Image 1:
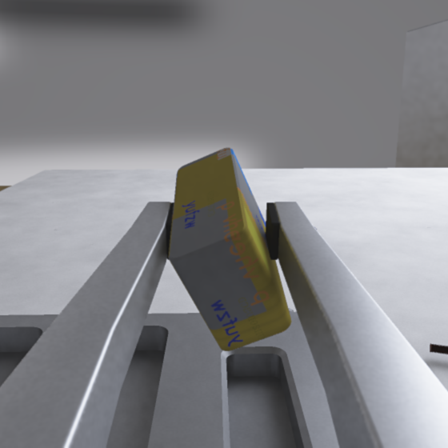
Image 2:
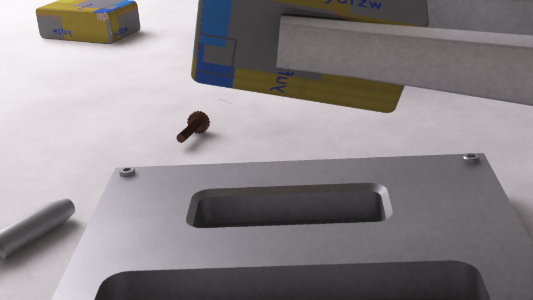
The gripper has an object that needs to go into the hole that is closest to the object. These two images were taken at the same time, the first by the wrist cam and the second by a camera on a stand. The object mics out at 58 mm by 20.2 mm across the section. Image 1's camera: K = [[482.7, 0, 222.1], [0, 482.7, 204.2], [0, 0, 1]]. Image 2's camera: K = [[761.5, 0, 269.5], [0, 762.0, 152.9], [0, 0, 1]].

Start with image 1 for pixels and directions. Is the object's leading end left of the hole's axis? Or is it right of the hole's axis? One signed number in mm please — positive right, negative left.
-5

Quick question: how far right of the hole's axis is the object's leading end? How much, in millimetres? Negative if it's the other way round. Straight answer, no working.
-5

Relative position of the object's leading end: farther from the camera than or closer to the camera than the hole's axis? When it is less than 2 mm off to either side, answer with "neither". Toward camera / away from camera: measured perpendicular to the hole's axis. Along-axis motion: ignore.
Closer

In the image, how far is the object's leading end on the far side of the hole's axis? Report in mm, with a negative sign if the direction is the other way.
-4

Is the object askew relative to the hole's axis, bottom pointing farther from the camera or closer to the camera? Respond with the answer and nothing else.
Farther

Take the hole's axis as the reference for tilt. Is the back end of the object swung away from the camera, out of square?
No

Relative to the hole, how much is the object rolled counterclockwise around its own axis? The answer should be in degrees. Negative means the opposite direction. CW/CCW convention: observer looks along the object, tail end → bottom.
-1

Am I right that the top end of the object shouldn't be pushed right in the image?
No

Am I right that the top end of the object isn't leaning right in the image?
Yes

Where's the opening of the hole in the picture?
x=260, y=395

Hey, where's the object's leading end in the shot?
x=246, y=277

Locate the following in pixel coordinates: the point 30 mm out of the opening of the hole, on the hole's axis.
x=261, y=314

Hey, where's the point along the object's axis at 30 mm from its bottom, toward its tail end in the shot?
x=206, y=197

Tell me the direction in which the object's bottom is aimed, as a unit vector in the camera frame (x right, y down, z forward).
[0.40, 0.81, 0.43]

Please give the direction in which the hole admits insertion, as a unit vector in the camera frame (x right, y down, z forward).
[0.00, 0.97, 0.24]

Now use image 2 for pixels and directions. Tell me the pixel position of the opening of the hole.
x=288, y=204

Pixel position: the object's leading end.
x=295, y=75

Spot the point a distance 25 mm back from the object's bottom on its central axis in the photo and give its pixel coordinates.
x=312, y=5

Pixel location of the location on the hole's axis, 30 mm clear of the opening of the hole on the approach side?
x=284, y=116

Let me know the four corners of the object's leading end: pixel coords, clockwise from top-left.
x=200, y=37, x=391, y=68, x=393, y=114, x=191, y=82

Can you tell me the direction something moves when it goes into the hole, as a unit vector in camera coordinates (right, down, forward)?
[0.06, 0.91, 0.42]

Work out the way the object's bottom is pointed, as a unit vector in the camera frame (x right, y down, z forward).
[-0.15, 0.65, 0.74]

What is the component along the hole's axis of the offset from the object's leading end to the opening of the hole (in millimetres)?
45 mm

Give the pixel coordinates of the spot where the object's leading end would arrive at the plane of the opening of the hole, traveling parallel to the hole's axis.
x=301, y=212

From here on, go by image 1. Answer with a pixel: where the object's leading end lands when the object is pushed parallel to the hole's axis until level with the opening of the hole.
x=245, y=403

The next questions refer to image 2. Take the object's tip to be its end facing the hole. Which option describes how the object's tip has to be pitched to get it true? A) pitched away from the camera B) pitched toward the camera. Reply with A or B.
B

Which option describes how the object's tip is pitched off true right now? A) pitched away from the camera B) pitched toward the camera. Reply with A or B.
A
